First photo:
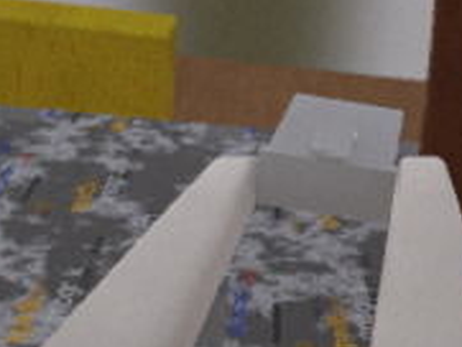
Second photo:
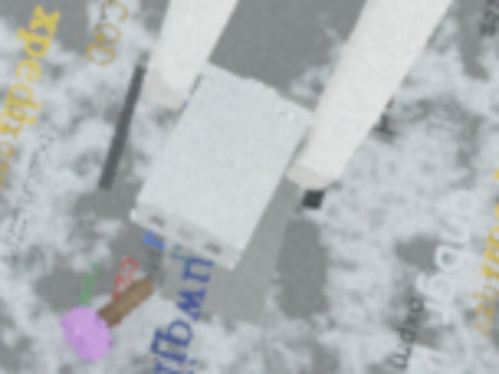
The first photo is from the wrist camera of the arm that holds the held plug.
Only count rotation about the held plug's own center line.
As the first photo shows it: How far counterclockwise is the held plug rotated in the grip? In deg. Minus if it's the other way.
-10

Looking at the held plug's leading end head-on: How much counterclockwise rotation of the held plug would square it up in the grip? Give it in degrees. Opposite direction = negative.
-10

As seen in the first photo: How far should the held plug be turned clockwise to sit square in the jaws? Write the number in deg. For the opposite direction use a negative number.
-10

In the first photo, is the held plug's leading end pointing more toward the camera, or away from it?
Away
